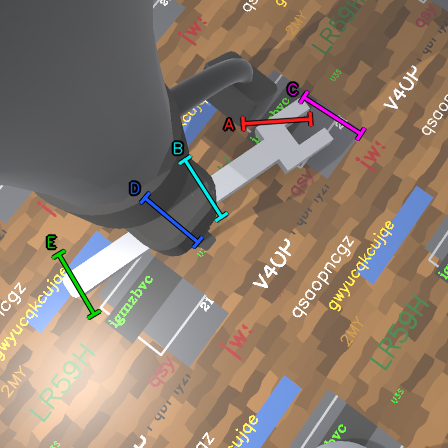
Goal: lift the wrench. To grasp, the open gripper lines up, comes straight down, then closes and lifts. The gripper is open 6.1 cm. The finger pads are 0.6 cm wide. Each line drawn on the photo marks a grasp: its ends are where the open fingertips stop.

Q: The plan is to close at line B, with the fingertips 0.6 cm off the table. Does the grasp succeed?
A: Yes.
